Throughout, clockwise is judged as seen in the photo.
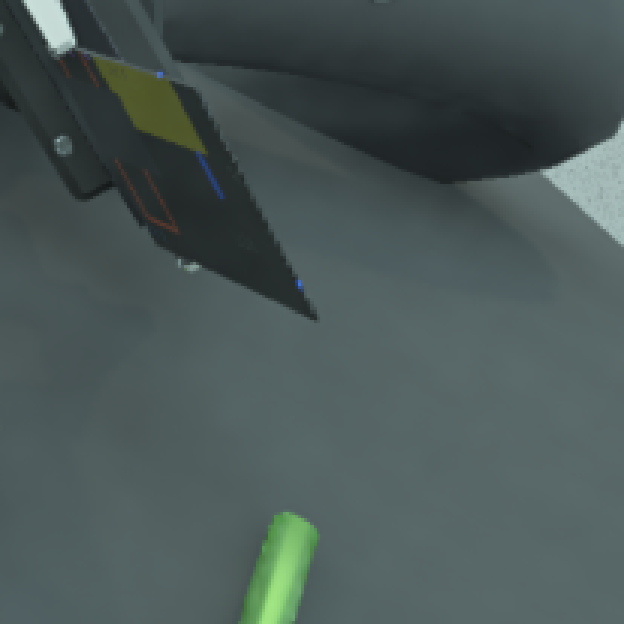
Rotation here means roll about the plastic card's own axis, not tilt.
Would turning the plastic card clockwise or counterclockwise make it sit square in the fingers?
Counterclockwise
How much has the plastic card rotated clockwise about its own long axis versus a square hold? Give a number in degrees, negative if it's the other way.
+2
